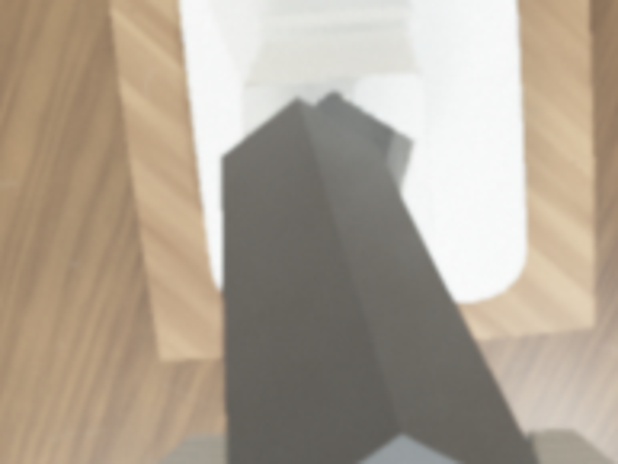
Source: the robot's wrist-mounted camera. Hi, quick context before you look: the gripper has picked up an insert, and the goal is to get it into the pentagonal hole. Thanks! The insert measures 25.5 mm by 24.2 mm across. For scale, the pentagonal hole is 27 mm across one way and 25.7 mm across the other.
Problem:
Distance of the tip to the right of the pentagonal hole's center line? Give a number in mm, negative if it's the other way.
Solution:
-6.2
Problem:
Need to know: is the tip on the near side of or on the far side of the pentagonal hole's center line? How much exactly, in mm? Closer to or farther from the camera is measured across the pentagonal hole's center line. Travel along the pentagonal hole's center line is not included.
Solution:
2.1 mm to the near side
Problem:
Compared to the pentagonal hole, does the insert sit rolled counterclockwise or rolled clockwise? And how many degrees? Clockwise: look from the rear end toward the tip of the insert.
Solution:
3 degrees clockwise
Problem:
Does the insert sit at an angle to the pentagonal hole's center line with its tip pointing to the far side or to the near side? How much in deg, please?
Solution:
1 degree to the far side
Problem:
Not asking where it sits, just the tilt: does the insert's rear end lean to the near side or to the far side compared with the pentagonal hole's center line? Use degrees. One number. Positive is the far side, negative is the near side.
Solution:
-1
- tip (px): (300,176)
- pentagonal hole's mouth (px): (338,171)
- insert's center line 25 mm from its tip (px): (313,233)
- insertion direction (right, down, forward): [-0.03, -0.20, 0.98]
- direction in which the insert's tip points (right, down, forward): [-0.14, -0.19, 0.97]
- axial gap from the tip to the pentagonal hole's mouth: 10.7 mm
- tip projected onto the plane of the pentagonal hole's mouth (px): (303,156)
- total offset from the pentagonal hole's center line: 6.5 mm
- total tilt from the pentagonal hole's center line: 7 degrees
